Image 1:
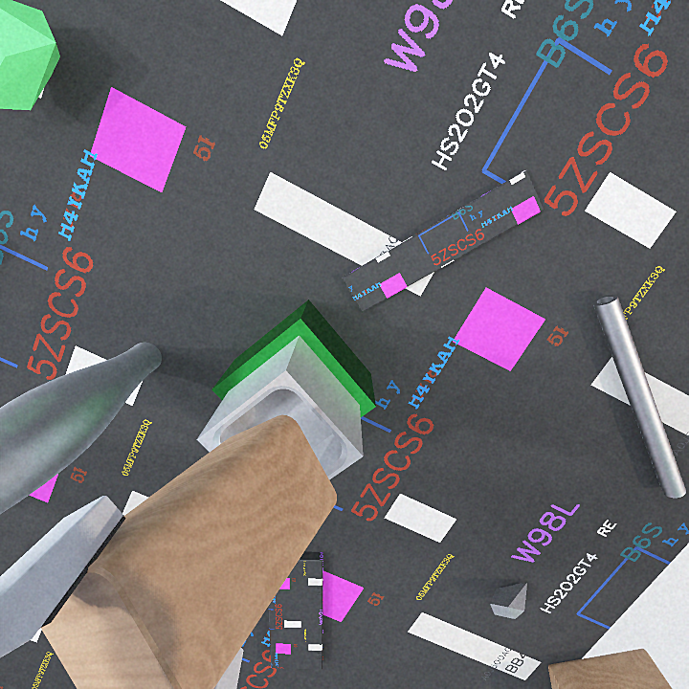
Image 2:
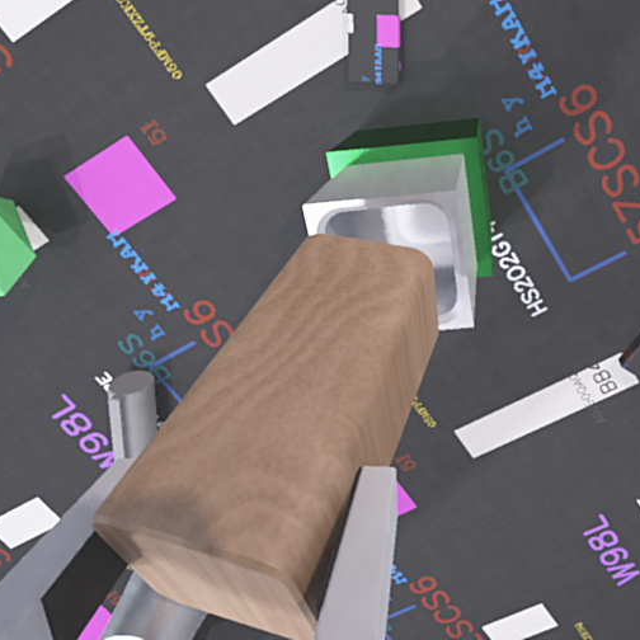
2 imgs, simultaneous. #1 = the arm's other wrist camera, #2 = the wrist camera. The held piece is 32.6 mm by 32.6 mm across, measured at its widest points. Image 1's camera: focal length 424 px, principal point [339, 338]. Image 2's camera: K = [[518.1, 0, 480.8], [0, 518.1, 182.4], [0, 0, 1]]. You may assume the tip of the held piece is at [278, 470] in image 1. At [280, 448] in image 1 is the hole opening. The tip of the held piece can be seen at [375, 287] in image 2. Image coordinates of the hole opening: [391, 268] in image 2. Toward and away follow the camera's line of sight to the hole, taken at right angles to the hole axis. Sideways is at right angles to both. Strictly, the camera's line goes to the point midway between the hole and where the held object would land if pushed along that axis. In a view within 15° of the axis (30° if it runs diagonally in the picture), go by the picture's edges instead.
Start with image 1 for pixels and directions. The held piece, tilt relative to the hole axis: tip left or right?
Right

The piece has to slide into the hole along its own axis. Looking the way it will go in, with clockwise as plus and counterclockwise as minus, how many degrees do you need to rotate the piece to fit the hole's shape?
-8°

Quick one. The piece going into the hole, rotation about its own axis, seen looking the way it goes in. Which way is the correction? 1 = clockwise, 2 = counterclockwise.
2

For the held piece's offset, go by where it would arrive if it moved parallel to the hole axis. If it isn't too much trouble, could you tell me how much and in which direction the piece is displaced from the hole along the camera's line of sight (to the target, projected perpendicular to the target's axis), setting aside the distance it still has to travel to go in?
3 mm toward the camera

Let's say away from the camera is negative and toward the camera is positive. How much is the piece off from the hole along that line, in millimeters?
+3 mm
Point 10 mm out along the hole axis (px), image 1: [275, 464]
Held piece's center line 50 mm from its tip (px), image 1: [157, 595]
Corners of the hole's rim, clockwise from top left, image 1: [210, 441], [284, 383], [349, 455], [275, 506]
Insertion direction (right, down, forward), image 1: [0.02, -0.29, 0.96]
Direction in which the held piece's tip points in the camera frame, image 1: [0.39, -0.25, 0.89]
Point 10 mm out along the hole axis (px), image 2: [384, 284]
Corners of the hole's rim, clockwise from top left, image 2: [318, 216], [444, 203], [460, 317], [341, 327]
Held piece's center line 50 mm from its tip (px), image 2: [262, 494]
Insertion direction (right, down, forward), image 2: [0.02, -0.29, 0.96]
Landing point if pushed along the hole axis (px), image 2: [388, 258]
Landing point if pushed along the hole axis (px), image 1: [286, 442]
